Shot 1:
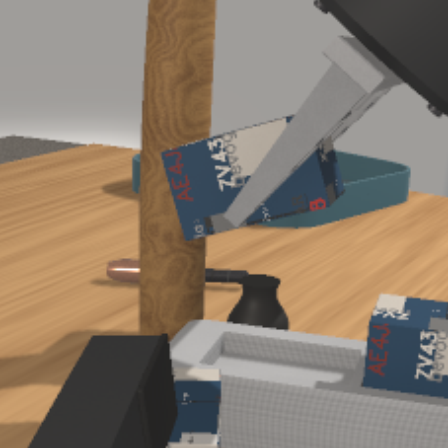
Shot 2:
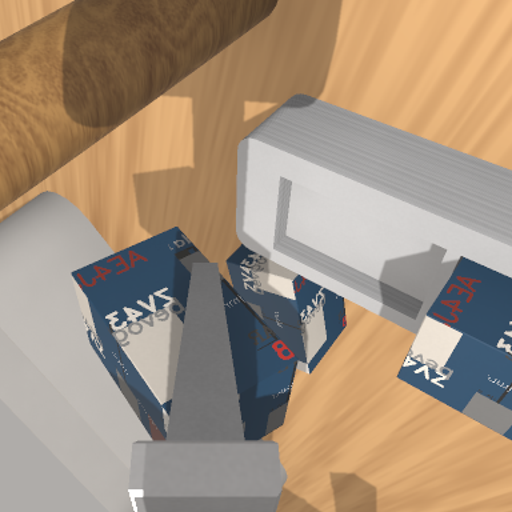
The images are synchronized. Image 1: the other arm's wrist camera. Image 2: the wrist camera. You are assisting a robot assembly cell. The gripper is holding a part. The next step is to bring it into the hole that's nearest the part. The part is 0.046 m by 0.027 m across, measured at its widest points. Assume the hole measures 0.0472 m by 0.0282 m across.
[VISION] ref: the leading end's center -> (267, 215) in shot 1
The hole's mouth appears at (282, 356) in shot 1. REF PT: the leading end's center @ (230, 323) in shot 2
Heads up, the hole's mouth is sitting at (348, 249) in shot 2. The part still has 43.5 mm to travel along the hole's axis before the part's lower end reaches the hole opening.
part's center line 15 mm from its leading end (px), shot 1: (254, 169)
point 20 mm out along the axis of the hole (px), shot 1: (286, 297)
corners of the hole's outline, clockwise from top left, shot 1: (224, 331), (362, 350), (349, 385), (198, 363)
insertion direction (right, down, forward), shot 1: [-0.09, 0.93, 0.36]
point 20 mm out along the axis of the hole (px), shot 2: (311, 294)
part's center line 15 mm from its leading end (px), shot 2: (176, 352)
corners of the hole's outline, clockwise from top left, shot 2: (280, 176), (447, 249), (415, 320), (273, 248)
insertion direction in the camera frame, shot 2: [0.60, -0.65, 0.46]
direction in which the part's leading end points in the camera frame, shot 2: [0.84, -0.43, 0.34]
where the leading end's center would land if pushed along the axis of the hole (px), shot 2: (323, 219)
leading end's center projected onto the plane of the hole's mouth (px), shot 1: (260, 345)
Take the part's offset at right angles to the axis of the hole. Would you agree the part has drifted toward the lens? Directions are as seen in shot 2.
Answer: Yes
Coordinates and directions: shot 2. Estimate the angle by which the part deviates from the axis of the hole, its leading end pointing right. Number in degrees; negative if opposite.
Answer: 19
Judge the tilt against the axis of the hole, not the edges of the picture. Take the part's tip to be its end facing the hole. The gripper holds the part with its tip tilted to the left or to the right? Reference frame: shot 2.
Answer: The tip is tilted to the right.
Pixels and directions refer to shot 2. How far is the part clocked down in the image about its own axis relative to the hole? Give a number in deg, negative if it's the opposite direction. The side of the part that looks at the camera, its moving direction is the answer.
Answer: 0
